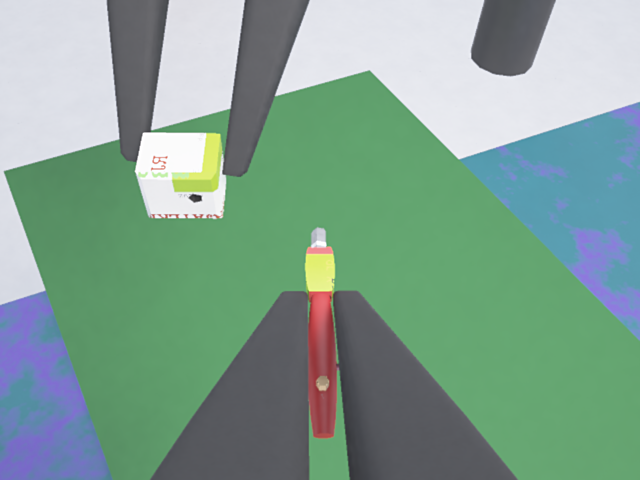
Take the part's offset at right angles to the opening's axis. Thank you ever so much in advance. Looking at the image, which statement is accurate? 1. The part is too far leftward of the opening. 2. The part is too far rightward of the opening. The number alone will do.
2
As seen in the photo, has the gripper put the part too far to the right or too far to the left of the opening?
It has put it too far to the right.
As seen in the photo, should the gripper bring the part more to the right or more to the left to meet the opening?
It should bring it more to the left.
